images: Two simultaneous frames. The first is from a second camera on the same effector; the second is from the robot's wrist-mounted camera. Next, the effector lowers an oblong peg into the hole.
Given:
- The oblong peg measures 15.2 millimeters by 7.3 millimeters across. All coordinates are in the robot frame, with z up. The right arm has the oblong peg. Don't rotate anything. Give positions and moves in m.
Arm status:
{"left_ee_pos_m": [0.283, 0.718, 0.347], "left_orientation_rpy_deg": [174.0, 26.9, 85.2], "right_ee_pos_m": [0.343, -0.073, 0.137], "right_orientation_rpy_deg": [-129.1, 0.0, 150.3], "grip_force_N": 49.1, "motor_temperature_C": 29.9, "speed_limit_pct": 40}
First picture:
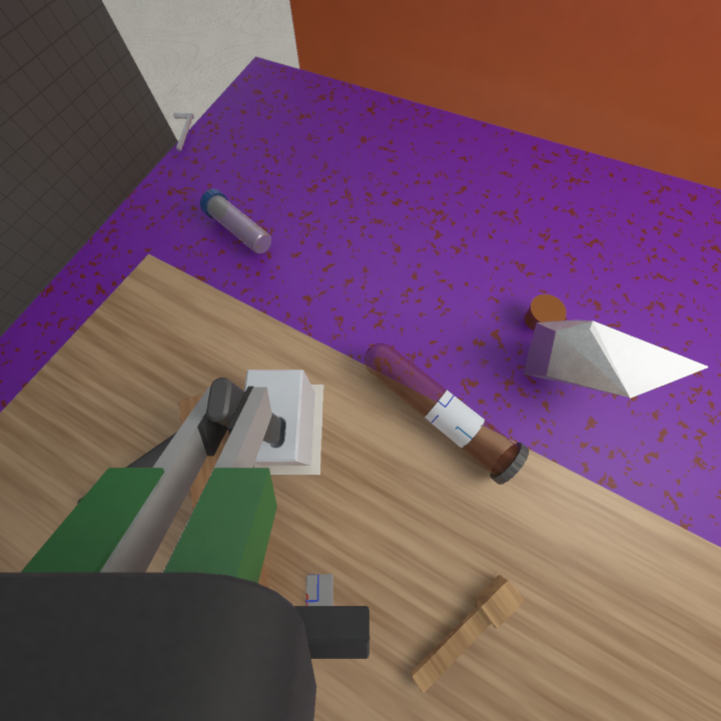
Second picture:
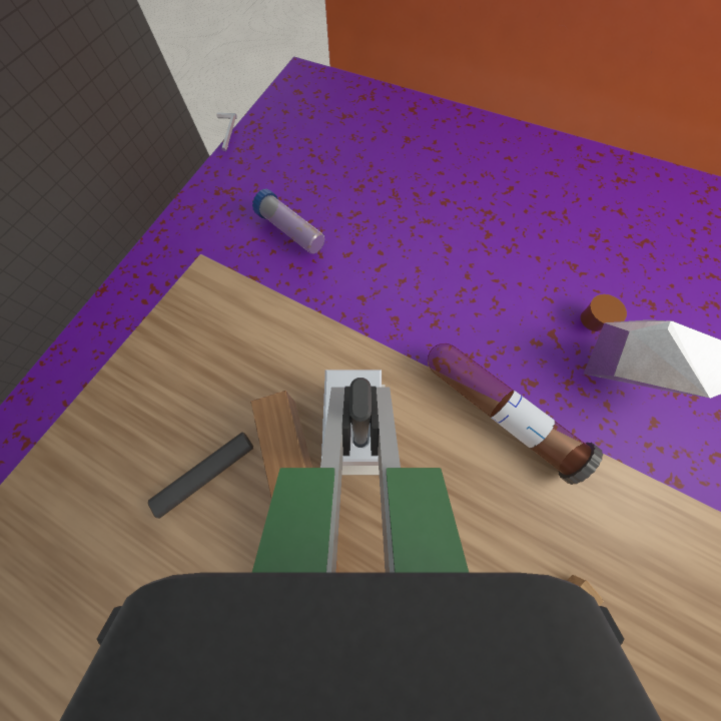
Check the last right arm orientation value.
[-129.1, 0.0, 150.3]
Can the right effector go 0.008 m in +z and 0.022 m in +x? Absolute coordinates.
[0.365, -0.073, 0.145]
